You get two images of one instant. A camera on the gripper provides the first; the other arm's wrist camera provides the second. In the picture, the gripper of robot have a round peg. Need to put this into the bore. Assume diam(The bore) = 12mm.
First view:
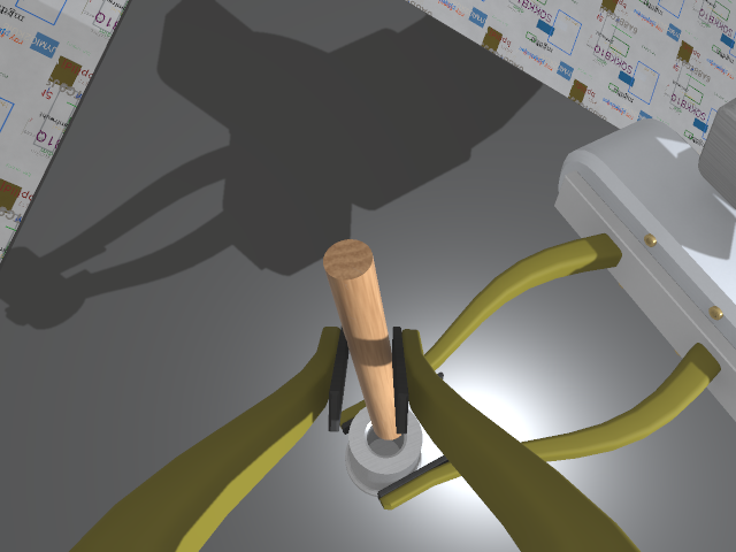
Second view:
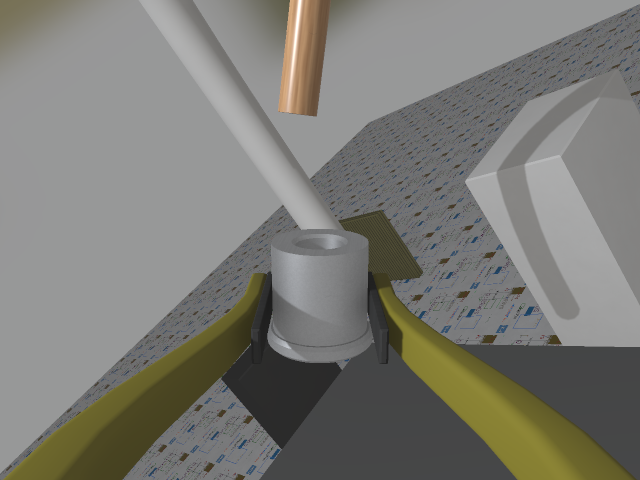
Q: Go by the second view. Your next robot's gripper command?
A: Swing the round peg's rear end 7.5° left and 4.7° towards the camera, pivoting on its leading end. Shift the round peg 5.0 mm right and 3.0 mm towards the camera. Then push it straight in.
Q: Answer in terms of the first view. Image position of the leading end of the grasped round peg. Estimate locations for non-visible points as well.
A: (389, 424)
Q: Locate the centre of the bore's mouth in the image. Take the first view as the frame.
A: (385, 436)
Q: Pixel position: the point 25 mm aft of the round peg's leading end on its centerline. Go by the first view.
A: (379, 384)
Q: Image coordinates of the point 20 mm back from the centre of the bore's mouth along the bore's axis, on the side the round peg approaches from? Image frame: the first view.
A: (387, 415)
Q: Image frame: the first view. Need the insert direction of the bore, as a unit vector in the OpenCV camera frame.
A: [-0.01, 0.51, 0.86]
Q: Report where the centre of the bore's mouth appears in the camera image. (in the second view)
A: (319, 241)
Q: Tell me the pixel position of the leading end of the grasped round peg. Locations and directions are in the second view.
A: (297, 114)
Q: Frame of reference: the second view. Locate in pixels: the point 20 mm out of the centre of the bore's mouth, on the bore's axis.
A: (319, 158)
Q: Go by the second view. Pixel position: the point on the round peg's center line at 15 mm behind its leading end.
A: (305, 47)
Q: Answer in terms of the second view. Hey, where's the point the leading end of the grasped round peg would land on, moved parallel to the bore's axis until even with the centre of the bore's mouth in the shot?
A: (299, 238)
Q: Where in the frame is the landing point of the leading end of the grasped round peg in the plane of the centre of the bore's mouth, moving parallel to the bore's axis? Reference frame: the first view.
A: (385, 454)
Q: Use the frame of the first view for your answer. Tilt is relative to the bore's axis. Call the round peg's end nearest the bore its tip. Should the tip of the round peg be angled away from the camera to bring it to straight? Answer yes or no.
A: yes
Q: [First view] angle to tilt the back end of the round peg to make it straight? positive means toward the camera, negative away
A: +3.3°
